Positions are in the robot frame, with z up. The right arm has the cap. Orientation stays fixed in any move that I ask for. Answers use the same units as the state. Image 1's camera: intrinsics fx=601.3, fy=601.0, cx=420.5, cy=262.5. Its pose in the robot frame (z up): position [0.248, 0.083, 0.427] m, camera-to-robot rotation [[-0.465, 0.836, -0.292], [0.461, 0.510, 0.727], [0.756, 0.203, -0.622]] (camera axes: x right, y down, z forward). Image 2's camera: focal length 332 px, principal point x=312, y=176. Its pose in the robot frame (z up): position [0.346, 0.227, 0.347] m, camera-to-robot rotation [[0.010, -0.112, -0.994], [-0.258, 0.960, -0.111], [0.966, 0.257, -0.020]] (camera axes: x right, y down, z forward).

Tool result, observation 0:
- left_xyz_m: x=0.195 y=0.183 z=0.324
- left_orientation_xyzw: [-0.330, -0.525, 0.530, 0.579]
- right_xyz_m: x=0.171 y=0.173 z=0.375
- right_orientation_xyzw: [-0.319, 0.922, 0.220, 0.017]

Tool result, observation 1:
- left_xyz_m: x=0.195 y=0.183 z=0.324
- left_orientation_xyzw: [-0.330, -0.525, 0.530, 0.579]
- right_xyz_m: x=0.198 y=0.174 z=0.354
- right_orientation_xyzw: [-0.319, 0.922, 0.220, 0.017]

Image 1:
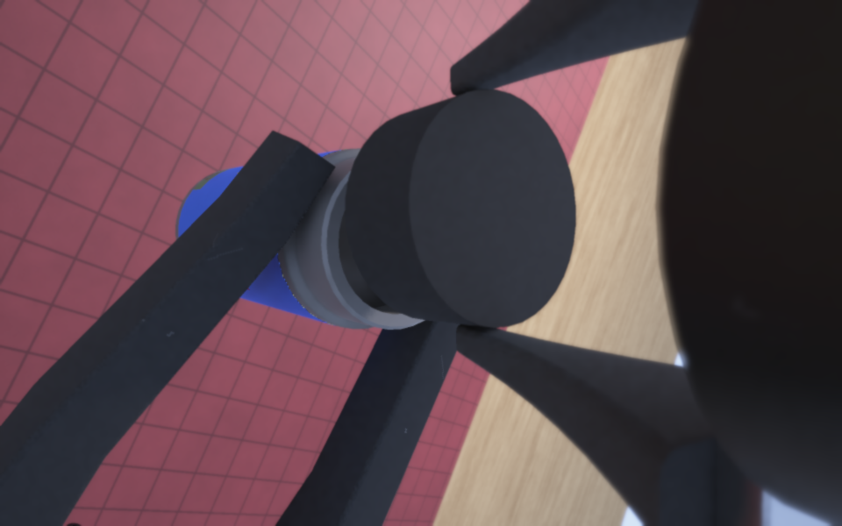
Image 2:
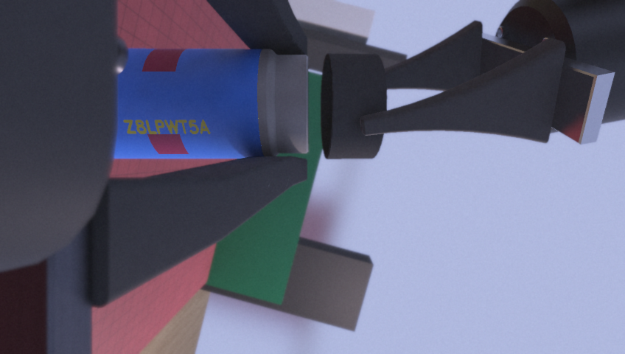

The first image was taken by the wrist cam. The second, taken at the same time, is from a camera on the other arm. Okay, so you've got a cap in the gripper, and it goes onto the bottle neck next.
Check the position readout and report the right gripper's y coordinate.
0.174 m

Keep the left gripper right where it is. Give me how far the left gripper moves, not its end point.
x=0.000 y=0.000 z=0.000
